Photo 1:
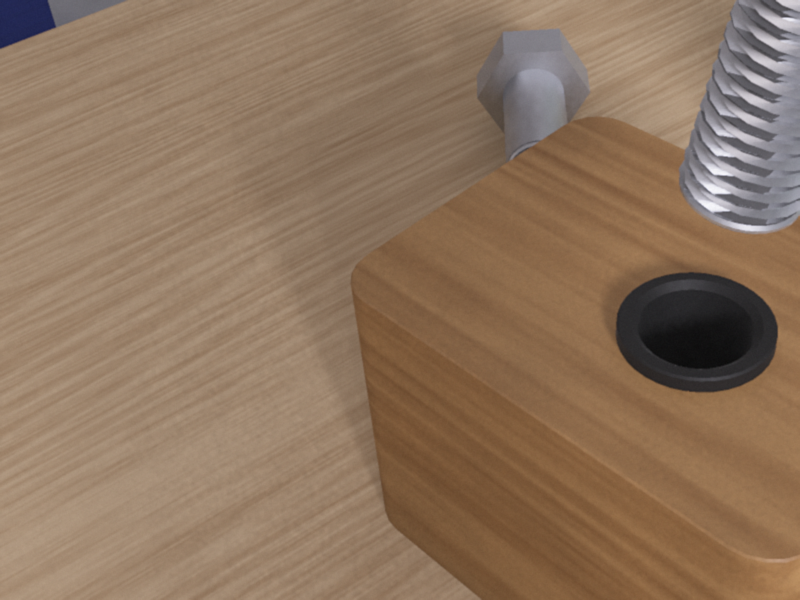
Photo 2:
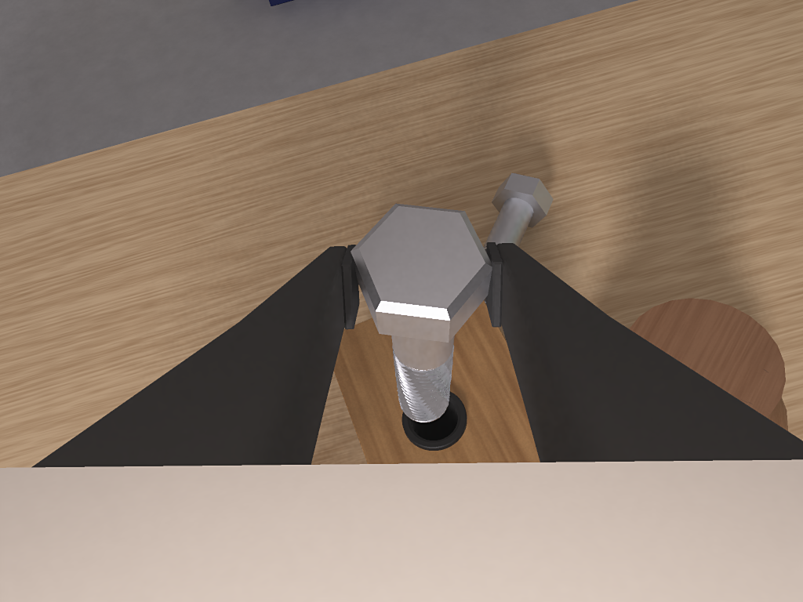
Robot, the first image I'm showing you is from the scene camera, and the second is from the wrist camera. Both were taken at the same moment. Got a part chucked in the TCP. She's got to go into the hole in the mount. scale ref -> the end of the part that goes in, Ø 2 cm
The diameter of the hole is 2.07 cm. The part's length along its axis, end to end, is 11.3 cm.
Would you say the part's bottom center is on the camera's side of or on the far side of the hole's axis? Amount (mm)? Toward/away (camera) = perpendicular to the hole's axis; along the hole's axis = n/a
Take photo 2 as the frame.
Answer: 7.3 mm to the camera's side
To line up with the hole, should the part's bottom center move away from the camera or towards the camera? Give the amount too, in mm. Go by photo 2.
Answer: 7.3 mm away
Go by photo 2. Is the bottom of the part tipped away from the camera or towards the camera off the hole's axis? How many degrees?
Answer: 9 deg away
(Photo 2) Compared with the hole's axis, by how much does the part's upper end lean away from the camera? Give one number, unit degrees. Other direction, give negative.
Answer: -9
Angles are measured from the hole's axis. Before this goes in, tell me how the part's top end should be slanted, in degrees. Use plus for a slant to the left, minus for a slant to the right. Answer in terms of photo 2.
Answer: +5°
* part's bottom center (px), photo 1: (739, 193)
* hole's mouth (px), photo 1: (696, 322)
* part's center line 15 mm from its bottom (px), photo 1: (767, 117)
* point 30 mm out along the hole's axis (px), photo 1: (710, 189)
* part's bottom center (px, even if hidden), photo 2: (423, 398)
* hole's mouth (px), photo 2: (433, 417)
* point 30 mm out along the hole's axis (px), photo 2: (425, 386)
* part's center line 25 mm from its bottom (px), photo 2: (423, 377)
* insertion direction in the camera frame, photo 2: [0.15, 0.55, 0.82]
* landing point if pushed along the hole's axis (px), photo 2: (433, 433)
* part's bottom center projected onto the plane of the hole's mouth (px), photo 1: (719, 349)
